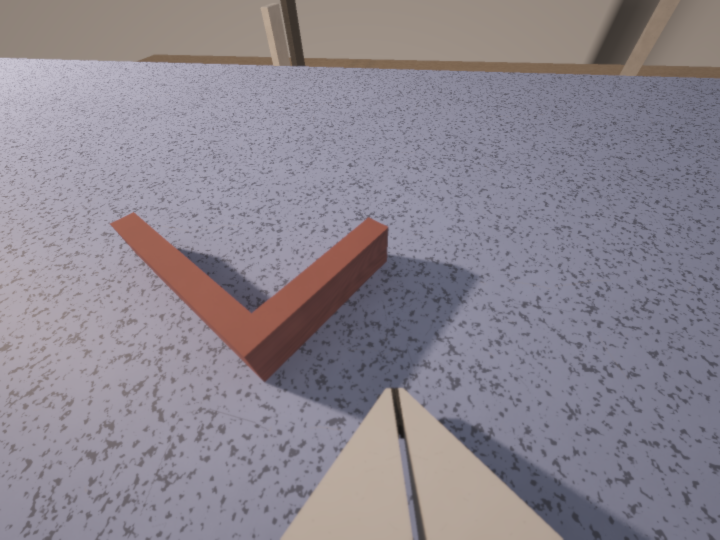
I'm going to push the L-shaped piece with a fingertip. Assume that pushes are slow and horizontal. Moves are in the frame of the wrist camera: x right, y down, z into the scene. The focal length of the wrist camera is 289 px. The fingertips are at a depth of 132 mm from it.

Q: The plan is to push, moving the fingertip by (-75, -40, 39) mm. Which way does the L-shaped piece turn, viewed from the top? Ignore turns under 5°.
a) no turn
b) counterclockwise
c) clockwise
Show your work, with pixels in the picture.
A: The push goes from (394, 393) to (259, 297).
In the picture, it goes mostly left.
The center of mass is at (243, 284).
The push's line passes through the center of mass.
Pushing left, through the center of mass, slides it with almost no turn.
Answer: a
